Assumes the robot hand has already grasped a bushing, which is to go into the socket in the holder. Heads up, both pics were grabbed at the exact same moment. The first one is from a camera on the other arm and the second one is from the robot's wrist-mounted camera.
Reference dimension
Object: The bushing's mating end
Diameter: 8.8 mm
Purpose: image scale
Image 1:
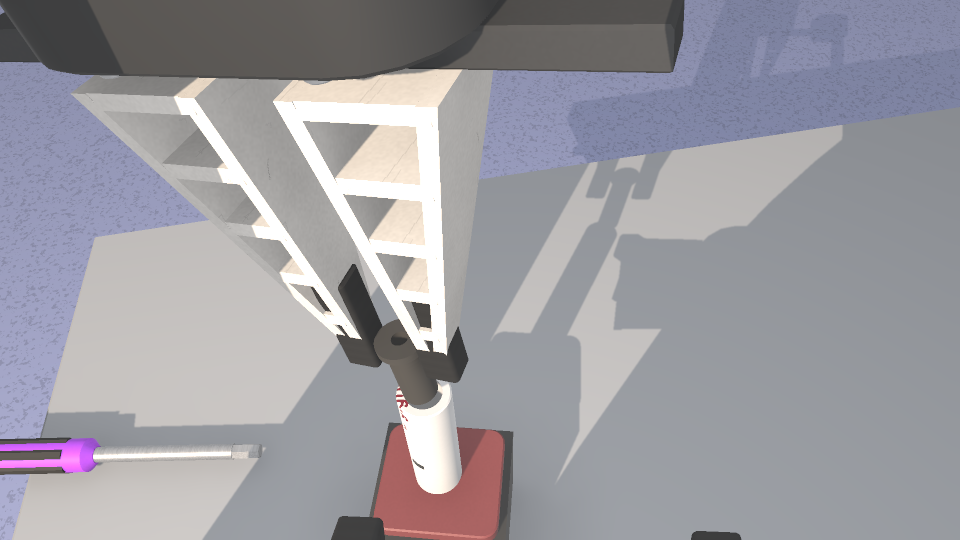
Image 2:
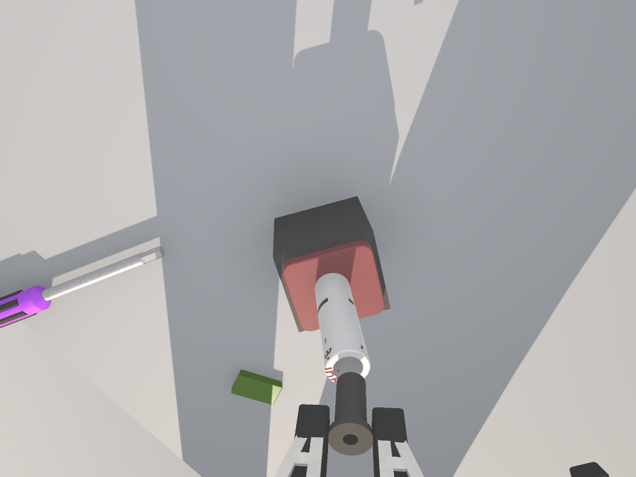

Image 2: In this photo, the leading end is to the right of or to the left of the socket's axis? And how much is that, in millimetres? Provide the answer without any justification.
0 mm

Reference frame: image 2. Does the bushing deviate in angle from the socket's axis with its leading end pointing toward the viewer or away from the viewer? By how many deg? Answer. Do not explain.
away, 2.2°

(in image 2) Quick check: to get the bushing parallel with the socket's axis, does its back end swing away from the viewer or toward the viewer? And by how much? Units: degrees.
away, 2.2°

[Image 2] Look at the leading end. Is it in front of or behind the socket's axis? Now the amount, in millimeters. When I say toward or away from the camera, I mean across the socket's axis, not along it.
behind, 2 mm

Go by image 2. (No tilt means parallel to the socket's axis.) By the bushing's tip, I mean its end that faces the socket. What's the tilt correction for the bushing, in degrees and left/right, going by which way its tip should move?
8.5° left
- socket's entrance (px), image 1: (423, 392)
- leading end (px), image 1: (420, 389)
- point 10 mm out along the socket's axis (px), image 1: (419, 371)
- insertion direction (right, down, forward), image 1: [0.03, 0.66, 0.75]
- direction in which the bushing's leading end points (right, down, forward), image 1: [0.17, 0.69, 0.70]
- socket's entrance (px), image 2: (348, 368)
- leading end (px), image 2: (351, 383)
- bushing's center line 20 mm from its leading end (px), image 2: (350, 439)
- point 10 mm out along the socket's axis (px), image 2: (352, 392)
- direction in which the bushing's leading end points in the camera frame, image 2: [0.08, -0.42, 0.90]
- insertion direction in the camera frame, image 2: [-0.08, -0.43, 0.90]
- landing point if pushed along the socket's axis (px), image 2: (349, 372)
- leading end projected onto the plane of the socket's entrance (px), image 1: (422, 398)
